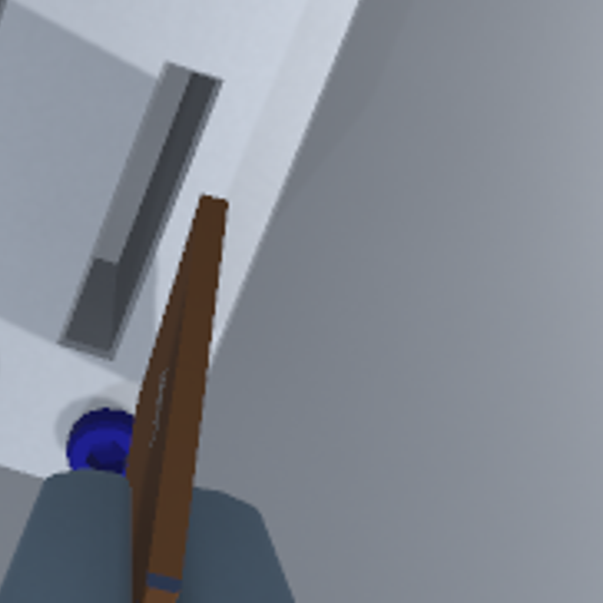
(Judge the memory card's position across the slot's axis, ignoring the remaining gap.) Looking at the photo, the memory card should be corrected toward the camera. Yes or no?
Yes
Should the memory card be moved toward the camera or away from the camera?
toward the camera
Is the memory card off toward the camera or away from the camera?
away from the camera
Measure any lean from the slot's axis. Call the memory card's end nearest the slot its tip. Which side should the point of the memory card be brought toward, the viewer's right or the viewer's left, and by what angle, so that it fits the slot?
The viewer's left, 4.6°
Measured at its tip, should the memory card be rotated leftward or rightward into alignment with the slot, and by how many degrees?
Leftward, 4.6°
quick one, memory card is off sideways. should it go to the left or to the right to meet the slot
to the left
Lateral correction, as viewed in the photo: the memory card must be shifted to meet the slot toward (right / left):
Left
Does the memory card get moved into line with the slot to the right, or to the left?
left
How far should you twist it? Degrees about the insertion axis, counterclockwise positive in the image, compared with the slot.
-6.1
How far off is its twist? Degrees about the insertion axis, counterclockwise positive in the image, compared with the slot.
+6.1
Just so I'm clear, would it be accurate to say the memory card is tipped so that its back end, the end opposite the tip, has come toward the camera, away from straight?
No
